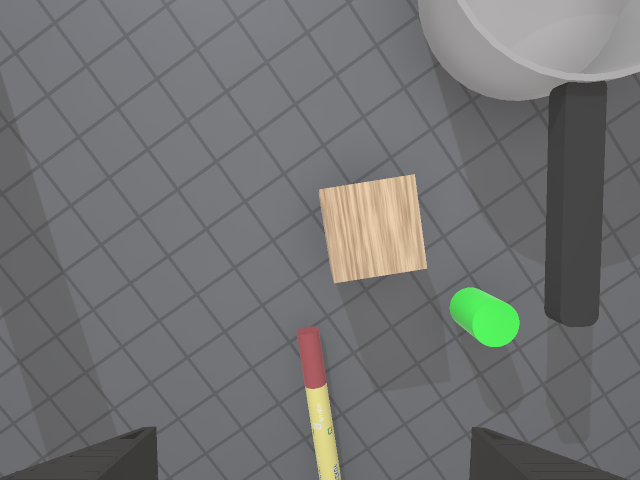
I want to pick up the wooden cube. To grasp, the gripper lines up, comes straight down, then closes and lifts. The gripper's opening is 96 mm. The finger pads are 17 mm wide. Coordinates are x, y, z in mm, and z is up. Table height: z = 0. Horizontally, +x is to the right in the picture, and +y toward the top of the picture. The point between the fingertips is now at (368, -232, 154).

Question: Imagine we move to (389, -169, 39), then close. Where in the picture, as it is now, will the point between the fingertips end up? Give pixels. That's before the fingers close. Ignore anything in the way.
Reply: (349, 228)

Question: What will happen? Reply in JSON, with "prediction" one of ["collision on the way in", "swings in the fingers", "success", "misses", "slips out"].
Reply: {"prediction": "success"}

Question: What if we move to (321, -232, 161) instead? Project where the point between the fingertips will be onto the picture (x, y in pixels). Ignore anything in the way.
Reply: (151, 470)

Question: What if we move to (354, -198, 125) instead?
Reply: (278, 316)
